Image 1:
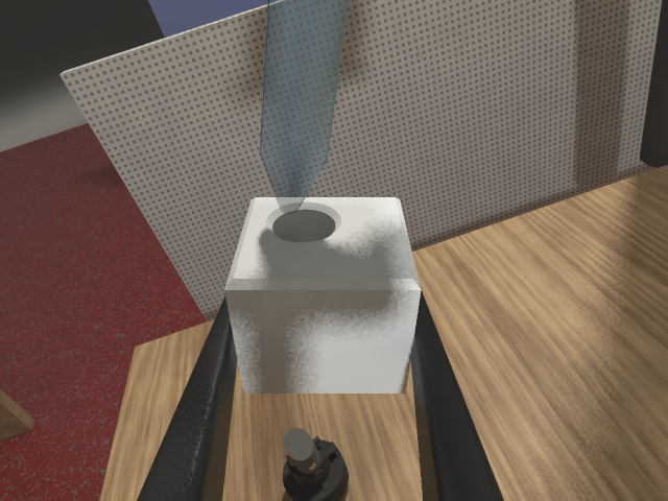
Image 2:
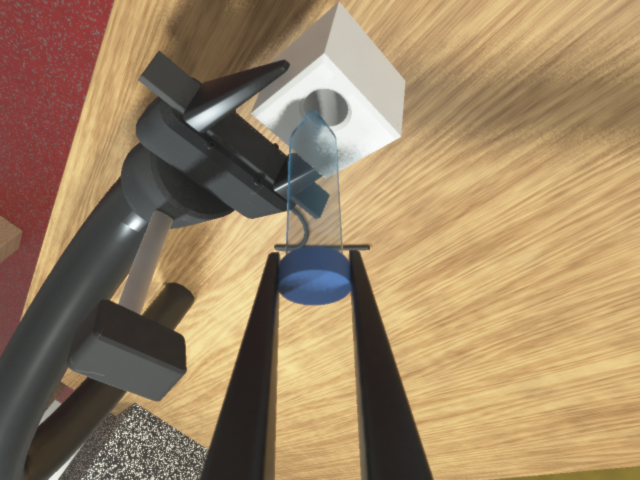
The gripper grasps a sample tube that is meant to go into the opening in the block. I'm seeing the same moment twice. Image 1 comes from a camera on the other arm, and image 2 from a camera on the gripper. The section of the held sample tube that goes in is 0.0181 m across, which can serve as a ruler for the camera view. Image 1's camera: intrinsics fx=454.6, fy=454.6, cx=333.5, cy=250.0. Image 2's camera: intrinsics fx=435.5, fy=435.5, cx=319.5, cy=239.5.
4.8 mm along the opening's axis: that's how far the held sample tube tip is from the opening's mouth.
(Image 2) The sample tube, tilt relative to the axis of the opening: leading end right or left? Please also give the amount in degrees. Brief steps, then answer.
Leading end at (312, 114)
50 mm back along its center line: (313, 210)
If it were straight, that would be at (287, 207)
The difference has a component of 26.1 px right
At about 2.97 px/mm, that's 26.1 / 2.97 = 8.8 mm
Its rear end leans asin(8.8 / 50) = 10° that way, so its leading end points left
Answer: 10° left

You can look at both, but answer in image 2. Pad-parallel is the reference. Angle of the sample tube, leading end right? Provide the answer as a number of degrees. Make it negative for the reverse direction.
0

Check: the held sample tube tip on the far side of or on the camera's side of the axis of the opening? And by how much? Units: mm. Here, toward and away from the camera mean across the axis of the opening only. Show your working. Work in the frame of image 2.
Image 2: leading end at (312, 114), opening at (325, 111)
Image 1: leading end at (288, 210), opening at (303, 220)
Let g be the gap along the axis, d the offset away from image 2's camera, and s the offset to the right in image 2
s ≈ -4.6 mm
In image 2 it looks 2.5 mm out along the axis: 0.62 g + 0.79 d + 0.02 s = 2.5
In image 1 it looks 3.1 mm out along the axis: 0.85 g - 0.46 d + 0.26 s = 3.1
Solving: g = 4.8 mm, d = -0.5 mm
Answer: 0.5 mm to the camera's side
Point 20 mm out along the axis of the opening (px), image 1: (300, 157)
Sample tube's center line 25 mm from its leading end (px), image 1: (296, 122)
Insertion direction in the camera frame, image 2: [0.16, -0.80, 0.58]
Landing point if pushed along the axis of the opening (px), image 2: (314, 107)
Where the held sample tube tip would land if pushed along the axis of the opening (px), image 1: (289, 224)
